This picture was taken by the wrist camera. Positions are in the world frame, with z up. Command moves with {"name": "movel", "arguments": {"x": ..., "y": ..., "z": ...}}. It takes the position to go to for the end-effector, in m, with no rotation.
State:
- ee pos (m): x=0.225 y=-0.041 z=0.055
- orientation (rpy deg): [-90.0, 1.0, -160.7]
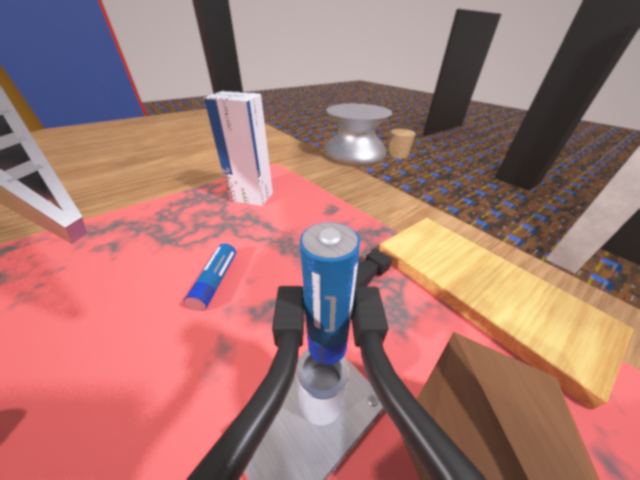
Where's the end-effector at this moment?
x=0.225 y=-0.041 z=0.055
